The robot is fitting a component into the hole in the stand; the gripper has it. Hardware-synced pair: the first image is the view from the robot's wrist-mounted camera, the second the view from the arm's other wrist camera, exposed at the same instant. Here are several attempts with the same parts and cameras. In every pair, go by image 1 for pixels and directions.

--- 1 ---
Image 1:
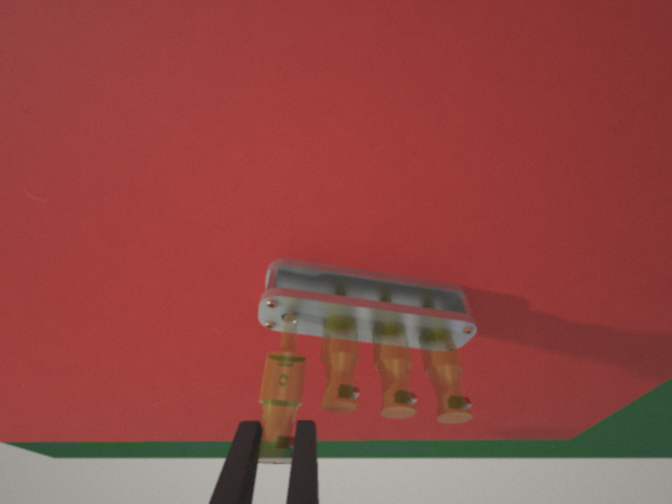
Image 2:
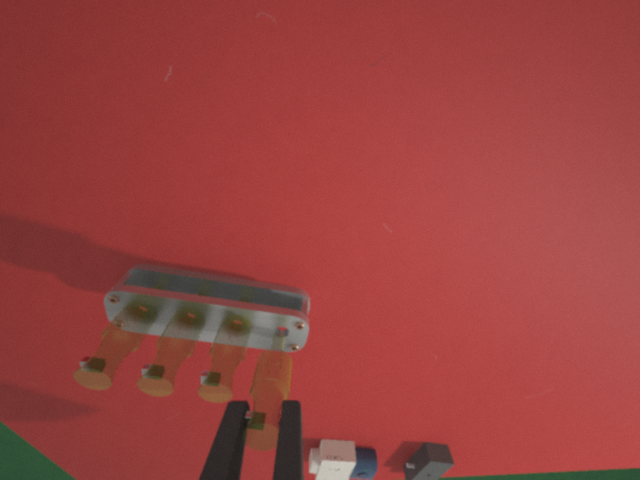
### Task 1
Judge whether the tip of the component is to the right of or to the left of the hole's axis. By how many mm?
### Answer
right, 1.1 mm
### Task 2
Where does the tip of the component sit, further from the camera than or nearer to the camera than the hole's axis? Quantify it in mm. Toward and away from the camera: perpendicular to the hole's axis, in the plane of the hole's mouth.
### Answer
nearer, 3.0 mm
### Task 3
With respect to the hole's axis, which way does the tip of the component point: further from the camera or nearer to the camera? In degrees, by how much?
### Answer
nearer, 11 degrees

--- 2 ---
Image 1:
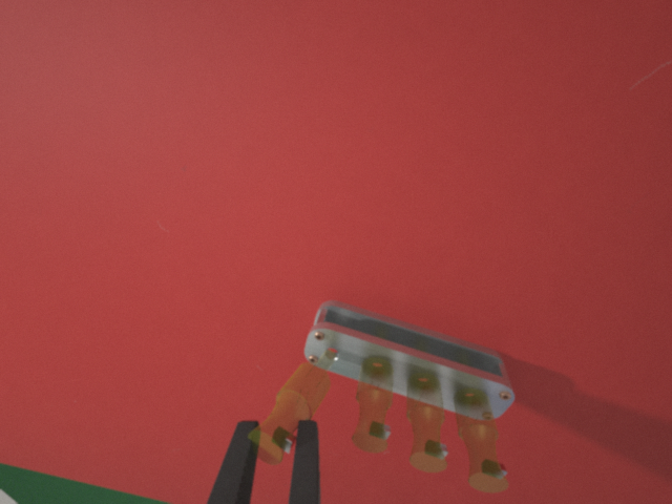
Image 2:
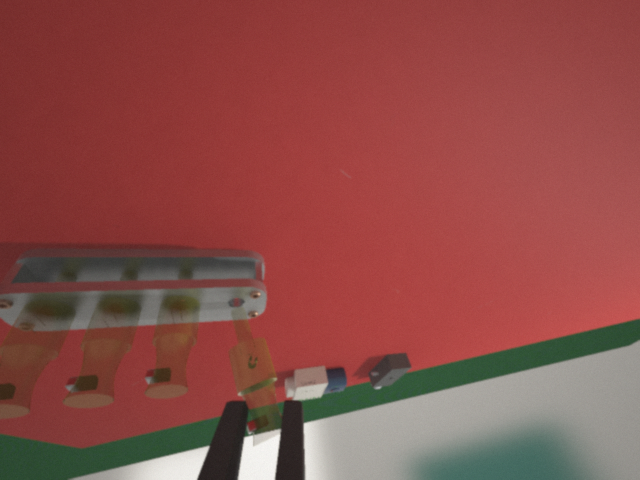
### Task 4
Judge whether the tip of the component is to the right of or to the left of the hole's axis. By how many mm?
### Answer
left, 0.5 mm
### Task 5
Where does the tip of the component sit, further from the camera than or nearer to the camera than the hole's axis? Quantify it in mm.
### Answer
nearer, 2.1 mm
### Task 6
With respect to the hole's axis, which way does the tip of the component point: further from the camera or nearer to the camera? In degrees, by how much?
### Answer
further, 8 degrees

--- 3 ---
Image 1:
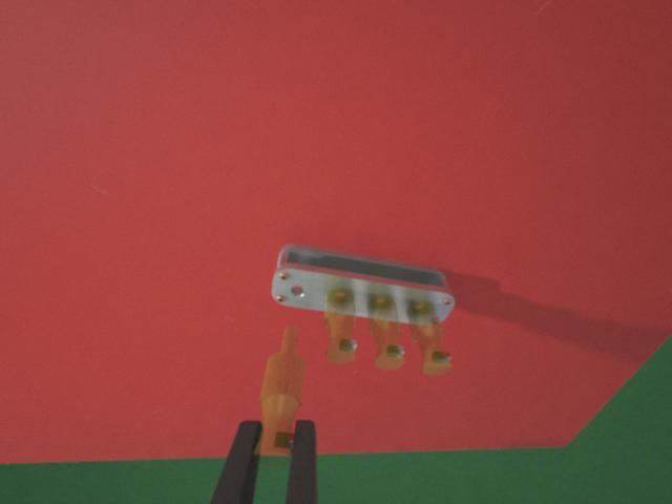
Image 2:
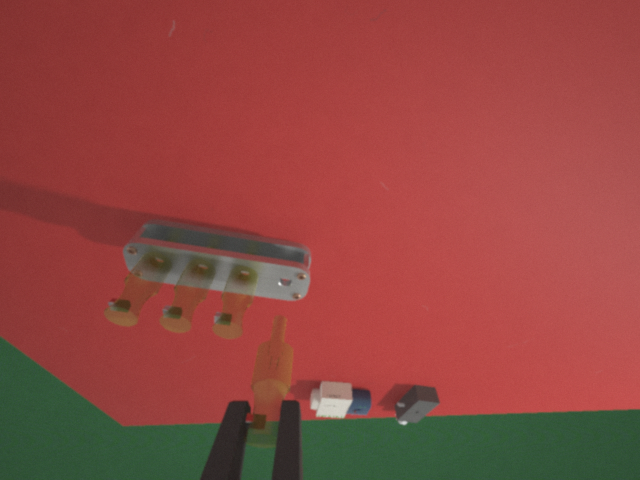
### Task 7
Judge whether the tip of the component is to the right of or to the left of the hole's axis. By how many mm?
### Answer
0.0 mm
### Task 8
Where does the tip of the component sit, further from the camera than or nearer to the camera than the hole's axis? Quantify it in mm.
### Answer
0.0 mm
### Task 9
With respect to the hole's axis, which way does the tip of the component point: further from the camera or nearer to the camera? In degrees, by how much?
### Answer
0 degrees

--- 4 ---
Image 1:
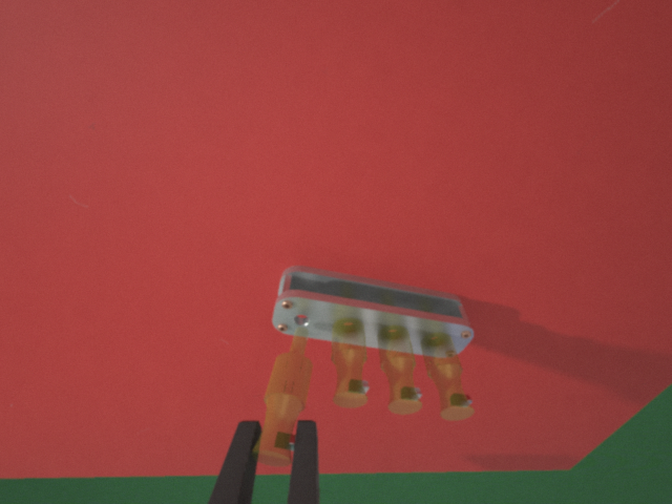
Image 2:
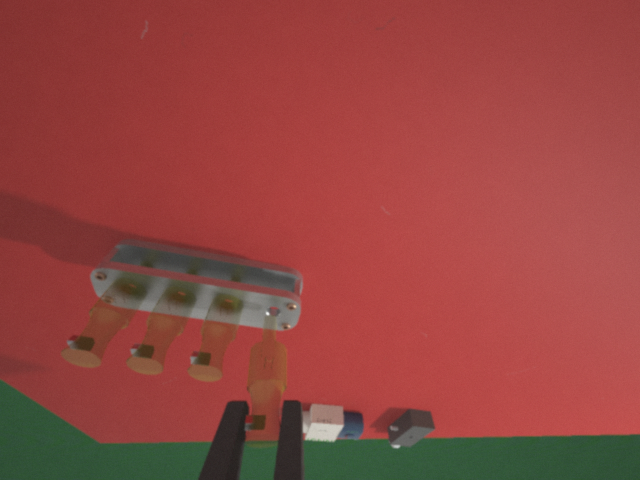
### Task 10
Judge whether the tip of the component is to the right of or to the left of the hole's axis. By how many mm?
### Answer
right, 1.0 mm
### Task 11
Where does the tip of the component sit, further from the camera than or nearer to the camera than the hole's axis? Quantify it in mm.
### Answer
further, 1.1 mm

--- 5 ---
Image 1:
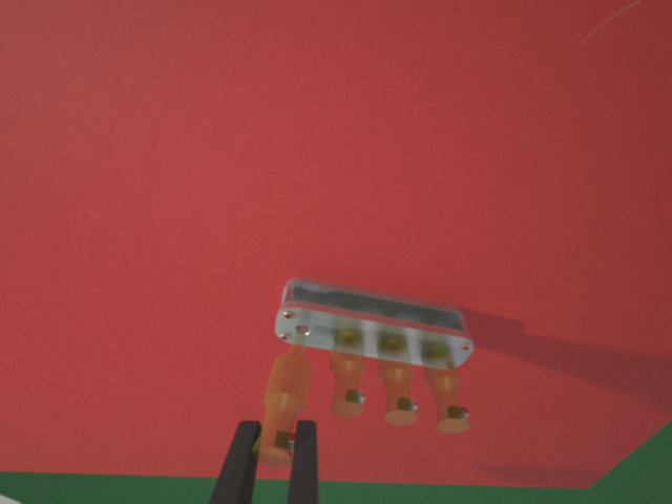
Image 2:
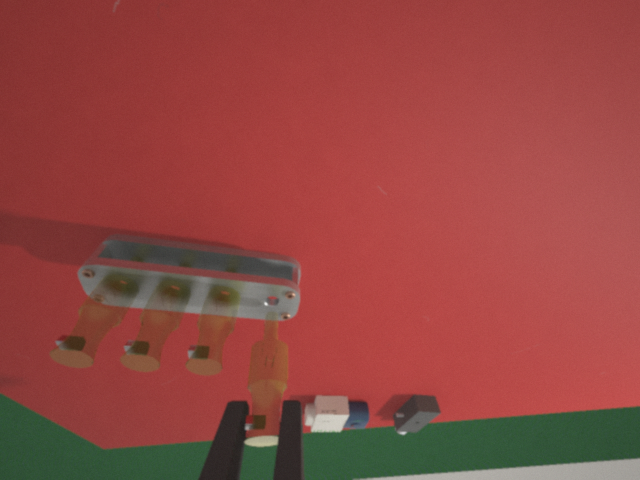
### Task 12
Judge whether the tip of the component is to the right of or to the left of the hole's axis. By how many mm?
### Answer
left, 0.6 mm
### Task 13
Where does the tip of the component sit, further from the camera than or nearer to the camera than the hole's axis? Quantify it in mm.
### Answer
nearer, 3.2 mm
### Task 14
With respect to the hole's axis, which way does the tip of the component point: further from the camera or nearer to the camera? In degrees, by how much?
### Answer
further, 4 degrees

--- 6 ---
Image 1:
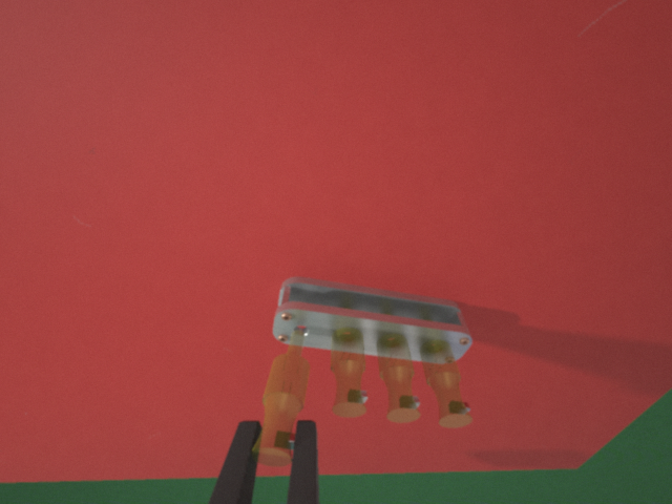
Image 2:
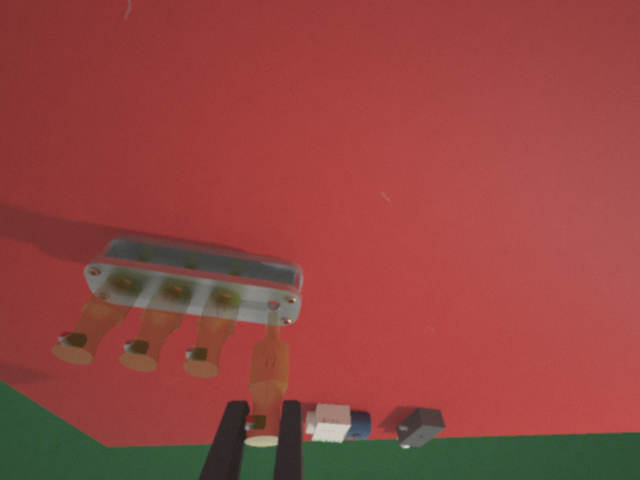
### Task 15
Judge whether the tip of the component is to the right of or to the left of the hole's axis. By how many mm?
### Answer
left, 1.0 mm
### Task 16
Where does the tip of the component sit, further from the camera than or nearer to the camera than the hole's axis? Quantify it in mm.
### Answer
nearer, 2.2 mm
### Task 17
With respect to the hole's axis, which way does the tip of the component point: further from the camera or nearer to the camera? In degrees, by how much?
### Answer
further, 4 degrees
